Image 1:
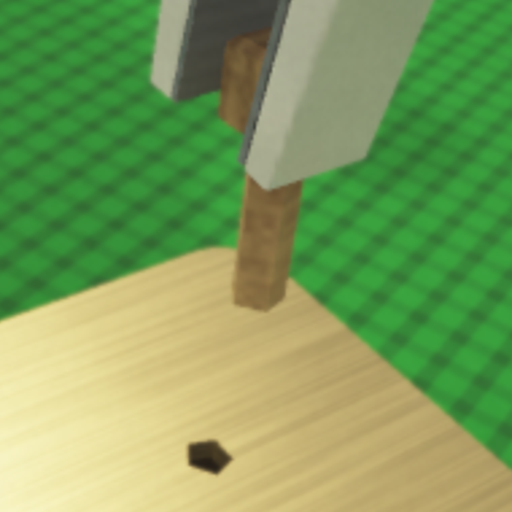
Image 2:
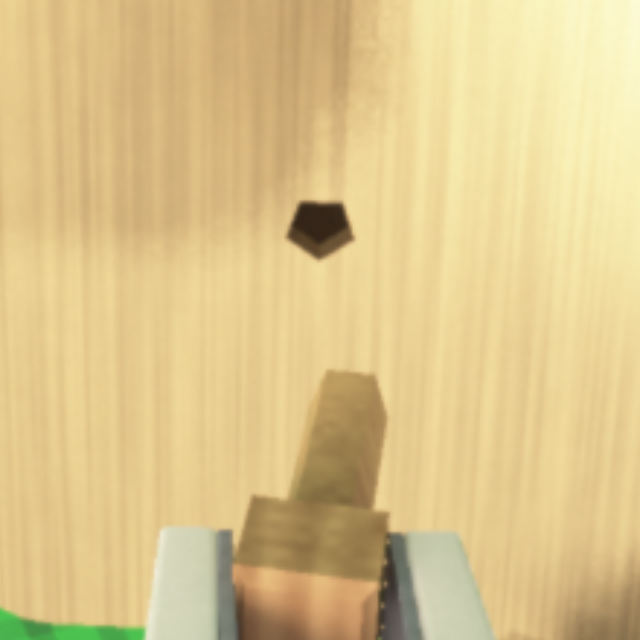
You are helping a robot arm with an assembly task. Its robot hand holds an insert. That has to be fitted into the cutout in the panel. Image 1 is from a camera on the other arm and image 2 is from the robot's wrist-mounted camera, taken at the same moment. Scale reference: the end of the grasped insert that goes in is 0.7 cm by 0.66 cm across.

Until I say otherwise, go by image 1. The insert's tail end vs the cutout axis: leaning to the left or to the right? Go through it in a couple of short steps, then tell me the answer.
Tip at (255, 296)
10 mm back along its center line: (265, 228)
If it were straight, that would be at (271, 233)
The difference has a component of 7.0 px to the left
At about 8.27 px/mm, that's 7.0 / 8.27 = 0.8 mm
Its tail end leans asin(0.8 / 10) = 5° that way, so its tip points to the right
Answer: Left

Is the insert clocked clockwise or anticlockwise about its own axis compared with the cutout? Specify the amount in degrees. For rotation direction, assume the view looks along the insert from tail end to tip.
Clockwise, 1 deg

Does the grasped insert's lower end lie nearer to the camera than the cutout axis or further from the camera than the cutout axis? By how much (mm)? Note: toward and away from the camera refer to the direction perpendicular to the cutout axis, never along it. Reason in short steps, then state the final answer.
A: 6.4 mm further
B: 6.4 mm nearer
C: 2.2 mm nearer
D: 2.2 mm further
Image 1: tip at (255, 296), cutout at (208, 456)
Image 2: tip at (349, 401), cutout at (320, 229)
Let g be the gap along the axis, d the offset away from image 1's camera, and s the offset to the right in image 1
s ≈ 1.1 mm
In image 1 it looks 21.2 mm out along the axis: 0.69 g + 0.72 d = 21.2
In image 2 it looks 15.1 mm out along the axis: 0.43 g - 0.69 d - 0.58 s = 15.1
Solving: g = 33.0 mm, d = -2.2 mm
Answer: C
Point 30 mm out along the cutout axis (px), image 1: (245, 302)
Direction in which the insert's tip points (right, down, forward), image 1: [-0.02, 0.76, 0.65]
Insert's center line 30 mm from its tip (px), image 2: (306, 612)
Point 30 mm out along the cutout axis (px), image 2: (322, 373)
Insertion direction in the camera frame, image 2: [0.07, -0.36, 0.93]
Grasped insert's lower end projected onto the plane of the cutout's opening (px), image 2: (342, 237)
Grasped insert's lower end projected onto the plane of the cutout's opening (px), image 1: (213, 468)

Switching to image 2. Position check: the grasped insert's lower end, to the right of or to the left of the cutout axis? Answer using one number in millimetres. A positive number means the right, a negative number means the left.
+2.3

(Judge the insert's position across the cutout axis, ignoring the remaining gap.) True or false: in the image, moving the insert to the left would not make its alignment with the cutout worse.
True
